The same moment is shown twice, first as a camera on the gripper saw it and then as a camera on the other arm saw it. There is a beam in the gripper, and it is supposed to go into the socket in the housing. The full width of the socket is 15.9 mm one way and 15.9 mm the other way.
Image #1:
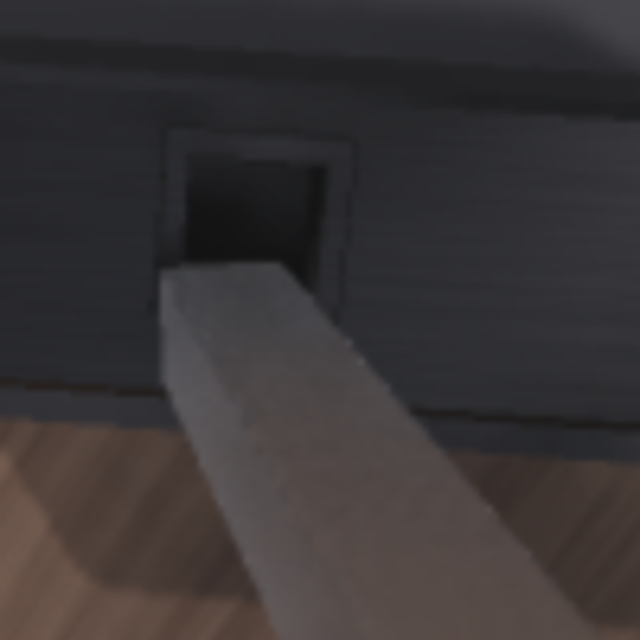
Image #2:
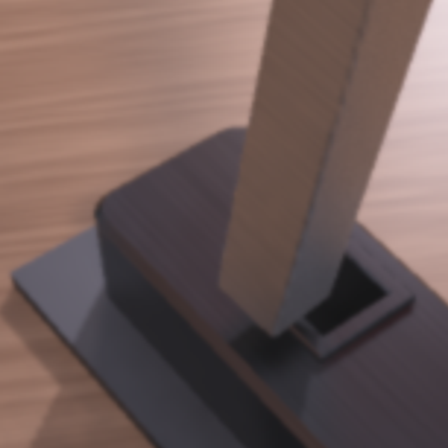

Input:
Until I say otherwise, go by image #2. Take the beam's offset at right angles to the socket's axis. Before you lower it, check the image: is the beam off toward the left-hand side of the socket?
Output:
Yes

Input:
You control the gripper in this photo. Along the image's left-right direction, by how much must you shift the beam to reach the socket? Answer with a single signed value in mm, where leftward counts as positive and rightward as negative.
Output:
-9.8 mm

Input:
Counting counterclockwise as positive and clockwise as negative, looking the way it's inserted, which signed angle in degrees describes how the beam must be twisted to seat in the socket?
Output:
-5.9°

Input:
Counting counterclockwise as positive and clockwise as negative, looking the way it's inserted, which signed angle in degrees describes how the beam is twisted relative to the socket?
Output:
5.9°

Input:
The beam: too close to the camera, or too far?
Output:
Too close

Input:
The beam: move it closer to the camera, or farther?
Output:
Farther

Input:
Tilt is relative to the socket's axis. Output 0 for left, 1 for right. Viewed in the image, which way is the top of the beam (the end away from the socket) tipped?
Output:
1

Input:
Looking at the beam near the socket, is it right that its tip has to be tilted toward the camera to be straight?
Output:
Yes

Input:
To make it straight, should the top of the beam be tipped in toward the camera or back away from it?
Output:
It should be tipped 3.9 degrees back away from the camera.

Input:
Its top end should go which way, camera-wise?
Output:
Away from the camera.
